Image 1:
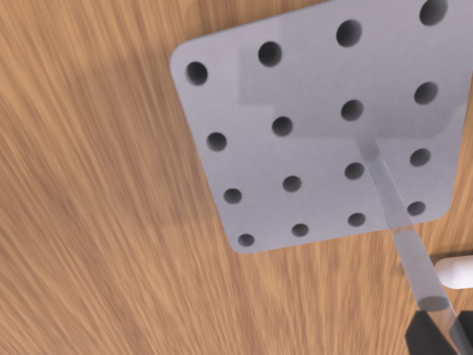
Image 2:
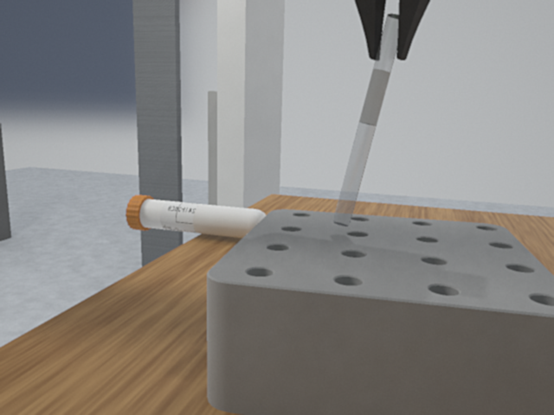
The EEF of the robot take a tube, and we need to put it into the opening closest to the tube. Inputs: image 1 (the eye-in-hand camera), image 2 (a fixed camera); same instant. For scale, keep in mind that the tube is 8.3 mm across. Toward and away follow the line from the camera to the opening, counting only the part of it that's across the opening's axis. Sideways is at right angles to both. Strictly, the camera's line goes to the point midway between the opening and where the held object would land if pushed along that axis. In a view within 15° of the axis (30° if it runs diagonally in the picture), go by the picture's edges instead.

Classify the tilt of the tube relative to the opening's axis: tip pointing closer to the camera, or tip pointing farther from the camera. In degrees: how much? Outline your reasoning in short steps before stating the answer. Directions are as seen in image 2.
If it were straight, the tube would be seen about 76° from end-on
It's seen about 81° from end-on
Its back end leans 81 - 76 = 5° farther from the camera, so its tip points closer to the camera
Answer: 5° closer
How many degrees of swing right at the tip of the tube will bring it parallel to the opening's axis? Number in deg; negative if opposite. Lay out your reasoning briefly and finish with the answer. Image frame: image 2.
Tip at [340, 224]
50 mm back along its center line: [367, 123]
If it were straight, that would be at [346, 120]
The difference has a component of 21.3 px right
At about 2.15 px/mm, that's 21.3 / 2.15 = 9.9 mm
Its back end leans asin(9.9 / 50) = 11° that way, so its tip points left
Answer: 11
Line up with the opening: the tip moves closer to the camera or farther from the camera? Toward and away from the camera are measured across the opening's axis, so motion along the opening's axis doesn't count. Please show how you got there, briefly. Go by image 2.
Image 2: tip at [340, 224], opening at [357, 233]
Image 1: tip at [375, 163], opening at [354, 171]
Let g be the gap along the axis, d the offset away from image 2's camera, and s the offset to the right in image 2
s ≈ -8.4 mm
In image 2 it looks 4.1 mm out along the axis: 0.97 g + 0.26 d = 4.1
In image 1 it looks 2.1 mm out along the axis: 0.58 g + 0.73 d - 0.35 s = 2.1
Solving: g = 5.8 mm, d = -5.7 mm
Answer: Farther
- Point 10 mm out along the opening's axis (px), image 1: [362, 180]
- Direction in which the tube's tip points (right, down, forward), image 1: [0.17, -0.59, 0.79]
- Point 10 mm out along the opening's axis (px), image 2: [358, 214]
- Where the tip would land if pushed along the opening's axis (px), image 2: [340, 235]
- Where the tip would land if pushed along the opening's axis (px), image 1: [370, 158]
